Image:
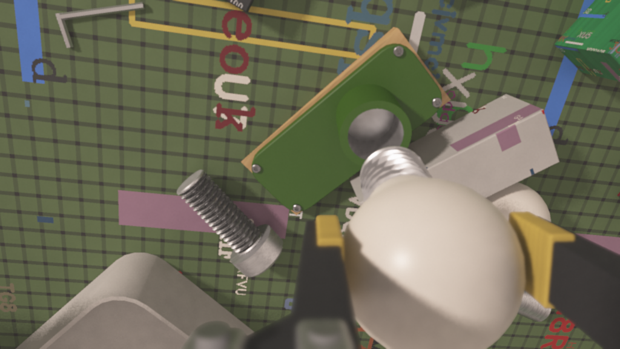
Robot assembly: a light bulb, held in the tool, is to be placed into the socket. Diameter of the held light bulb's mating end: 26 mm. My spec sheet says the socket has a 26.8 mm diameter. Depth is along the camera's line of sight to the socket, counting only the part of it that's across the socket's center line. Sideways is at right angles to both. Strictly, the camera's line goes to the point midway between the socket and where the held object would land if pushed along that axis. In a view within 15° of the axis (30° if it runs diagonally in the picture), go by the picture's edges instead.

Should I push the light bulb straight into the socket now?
Yes. It's lined up and straight, so slide it straight in.
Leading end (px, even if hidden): [391, 174]
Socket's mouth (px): [375, 135]
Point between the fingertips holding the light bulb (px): [422, 244]
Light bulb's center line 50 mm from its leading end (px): [421, 253]
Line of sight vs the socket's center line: 23°
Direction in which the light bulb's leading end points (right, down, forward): [0.00, -0.45, 0.89]
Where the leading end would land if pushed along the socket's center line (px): [375, 135]
